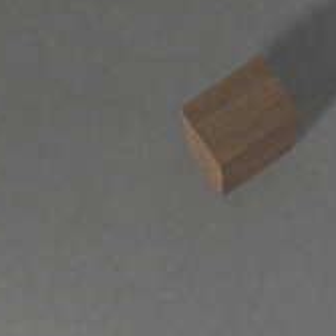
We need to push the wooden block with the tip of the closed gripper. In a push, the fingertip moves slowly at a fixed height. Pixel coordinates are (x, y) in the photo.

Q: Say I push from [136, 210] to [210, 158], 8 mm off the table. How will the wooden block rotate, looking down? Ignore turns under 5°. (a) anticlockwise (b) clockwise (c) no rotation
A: c
